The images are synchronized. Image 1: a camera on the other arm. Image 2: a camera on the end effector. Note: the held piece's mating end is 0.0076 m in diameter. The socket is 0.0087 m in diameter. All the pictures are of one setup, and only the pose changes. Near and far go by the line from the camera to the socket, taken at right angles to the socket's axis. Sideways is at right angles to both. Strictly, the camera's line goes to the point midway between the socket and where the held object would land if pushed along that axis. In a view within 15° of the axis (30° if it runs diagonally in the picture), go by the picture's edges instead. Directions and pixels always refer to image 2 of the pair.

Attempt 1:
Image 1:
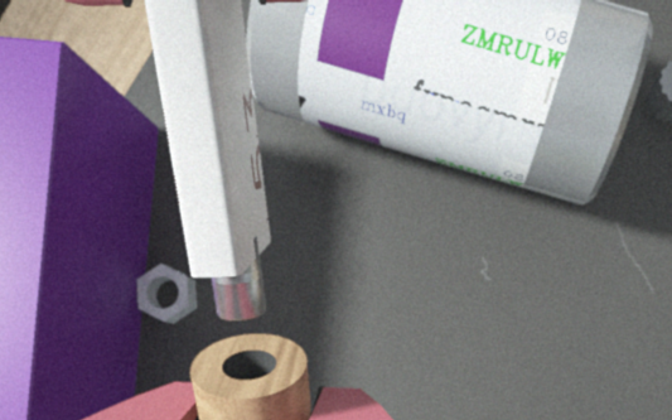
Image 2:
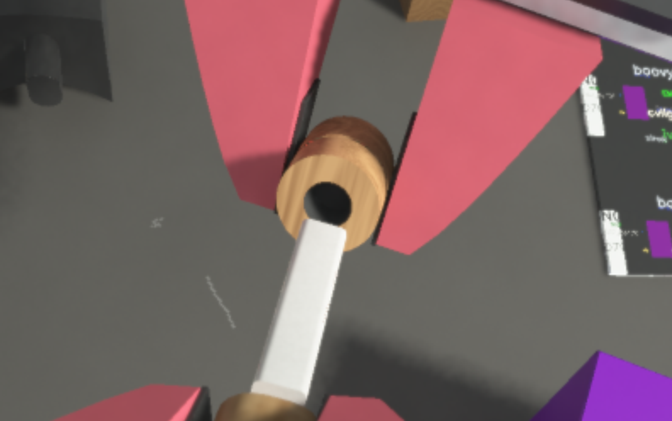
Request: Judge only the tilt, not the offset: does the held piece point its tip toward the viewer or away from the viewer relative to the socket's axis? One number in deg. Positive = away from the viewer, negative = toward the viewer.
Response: -11

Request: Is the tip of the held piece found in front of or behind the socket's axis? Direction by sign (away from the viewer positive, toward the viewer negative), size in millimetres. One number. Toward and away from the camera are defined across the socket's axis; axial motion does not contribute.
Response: 3.2

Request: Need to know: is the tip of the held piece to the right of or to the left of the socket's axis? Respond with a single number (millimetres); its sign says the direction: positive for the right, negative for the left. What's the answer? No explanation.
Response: 1.4
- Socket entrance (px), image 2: [327, 205]
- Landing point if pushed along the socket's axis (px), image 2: [328, 223]

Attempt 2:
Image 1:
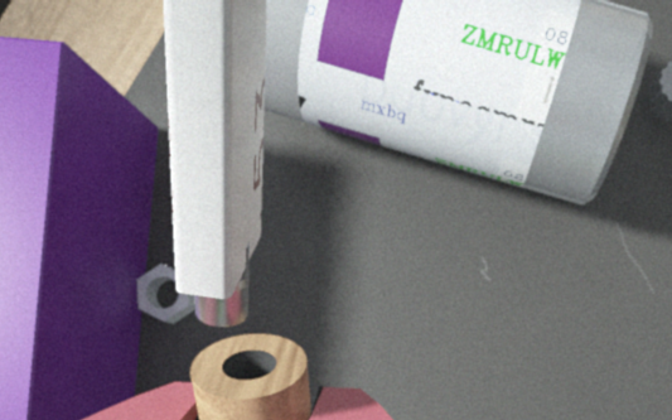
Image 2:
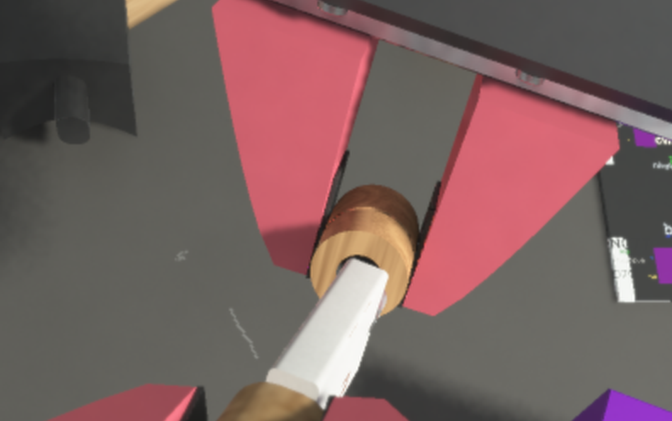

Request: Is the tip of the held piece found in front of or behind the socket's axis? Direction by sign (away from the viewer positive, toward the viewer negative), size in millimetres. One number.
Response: -2.7

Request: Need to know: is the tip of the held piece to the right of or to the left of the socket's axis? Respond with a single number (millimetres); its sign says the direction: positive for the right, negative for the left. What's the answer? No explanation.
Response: 2.2
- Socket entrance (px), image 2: [359, 275]
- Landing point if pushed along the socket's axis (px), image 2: [374, 267]

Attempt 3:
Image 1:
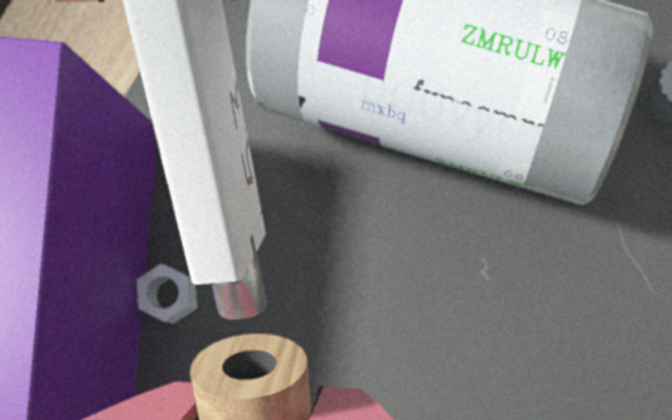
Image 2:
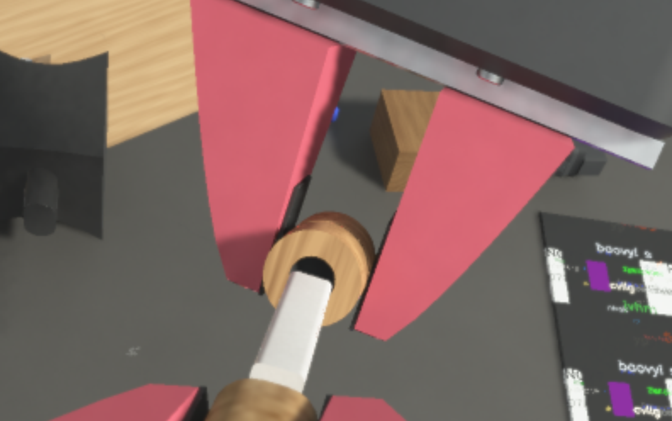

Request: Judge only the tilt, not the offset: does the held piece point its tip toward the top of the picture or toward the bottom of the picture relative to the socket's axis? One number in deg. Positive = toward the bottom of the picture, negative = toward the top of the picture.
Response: -7

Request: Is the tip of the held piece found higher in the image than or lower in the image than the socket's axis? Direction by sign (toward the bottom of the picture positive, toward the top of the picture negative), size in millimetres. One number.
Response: 4.3

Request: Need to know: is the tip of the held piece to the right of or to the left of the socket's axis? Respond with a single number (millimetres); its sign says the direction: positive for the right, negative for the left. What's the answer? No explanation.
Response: -0.6
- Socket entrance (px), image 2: [312, 279]
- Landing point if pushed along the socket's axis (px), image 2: [309, 301]
